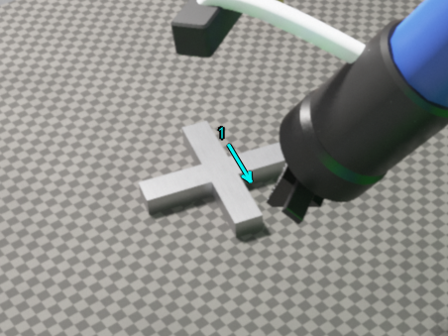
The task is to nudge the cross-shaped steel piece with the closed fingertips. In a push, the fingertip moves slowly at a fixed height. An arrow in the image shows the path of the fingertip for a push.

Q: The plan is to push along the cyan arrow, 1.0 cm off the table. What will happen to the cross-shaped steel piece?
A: It slides, and turns clockwise by about 30° (seen from above).
